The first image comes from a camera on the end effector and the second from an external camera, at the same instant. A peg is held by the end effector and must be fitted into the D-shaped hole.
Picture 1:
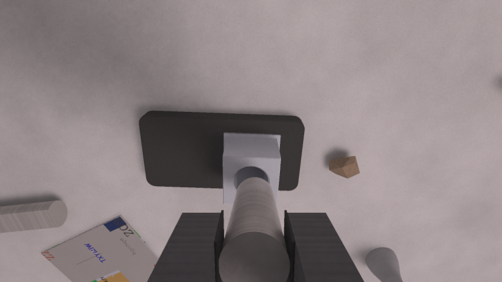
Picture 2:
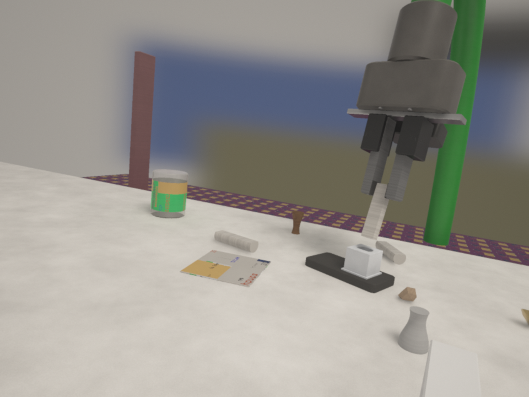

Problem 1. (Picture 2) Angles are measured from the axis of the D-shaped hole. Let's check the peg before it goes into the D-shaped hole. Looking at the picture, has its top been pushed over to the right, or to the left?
Right

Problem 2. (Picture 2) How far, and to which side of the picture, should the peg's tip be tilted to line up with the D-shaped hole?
8° to the right

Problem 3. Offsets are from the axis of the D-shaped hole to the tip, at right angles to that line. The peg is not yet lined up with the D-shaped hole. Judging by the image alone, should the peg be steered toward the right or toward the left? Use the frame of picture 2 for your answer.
Toward the left

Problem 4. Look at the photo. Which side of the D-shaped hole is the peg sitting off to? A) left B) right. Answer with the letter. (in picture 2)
B

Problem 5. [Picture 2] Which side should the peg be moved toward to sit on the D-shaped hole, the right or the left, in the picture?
left

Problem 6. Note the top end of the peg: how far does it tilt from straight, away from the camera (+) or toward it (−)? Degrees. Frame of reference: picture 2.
17°

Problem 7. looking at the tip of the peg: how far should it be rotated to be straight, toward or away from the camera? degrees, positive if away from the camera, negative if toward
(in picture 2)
+17°

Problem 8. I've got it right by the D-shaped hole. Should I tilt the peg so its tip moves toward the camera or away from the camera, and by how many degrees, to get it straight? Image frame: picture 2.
Tip away from the camera, 17°
